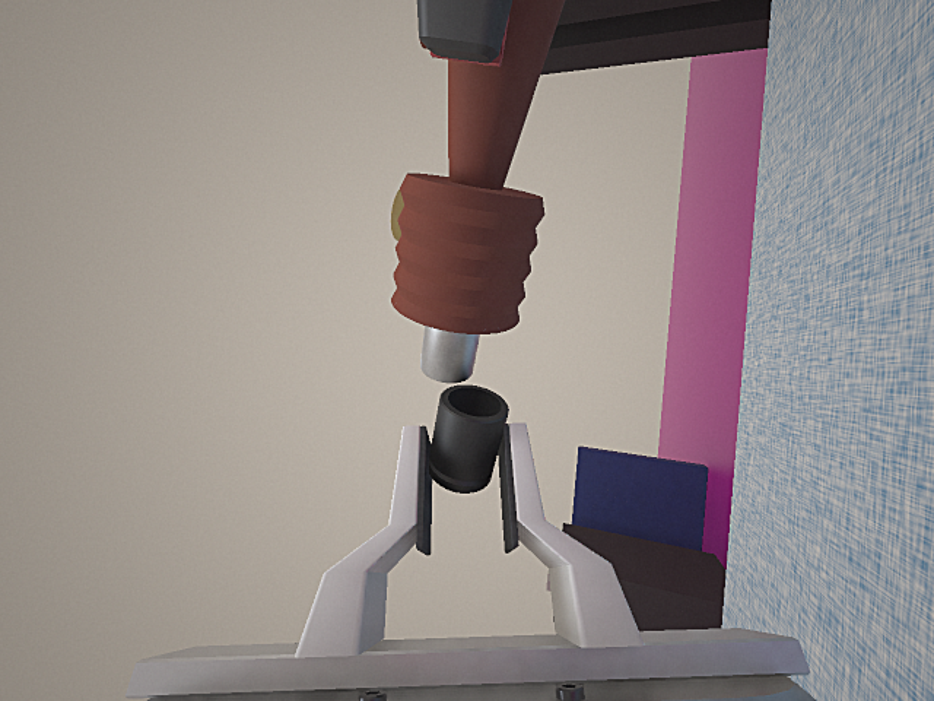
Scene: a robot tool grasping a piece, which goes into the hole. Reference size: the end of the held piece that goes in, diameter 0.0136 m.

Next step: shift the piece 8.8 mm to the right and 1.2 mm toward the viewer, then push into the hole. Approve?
No. Tilt the piece's rear end 3.6° away from the viewer, pivoting on its leading end. Then make that move, and slide it straight in.
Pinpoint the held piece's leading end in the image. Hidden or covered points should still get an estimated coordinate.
(446, 369)
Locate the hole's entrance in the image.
(474, 401)
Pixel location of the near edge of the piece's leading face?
(442, 382)
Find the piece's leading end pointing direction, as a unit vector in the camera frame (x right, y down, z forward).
[-0.16, 0.88, 0.44]
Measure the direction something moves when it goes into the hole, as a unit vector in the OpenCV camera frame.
[-0.18, 0.90, 0.39]
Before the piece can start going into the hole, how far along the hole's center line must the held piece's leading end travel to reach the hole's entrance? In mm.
6.8 mm
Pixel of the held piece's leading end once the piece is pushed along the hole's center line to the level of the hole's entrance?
(442, 392)
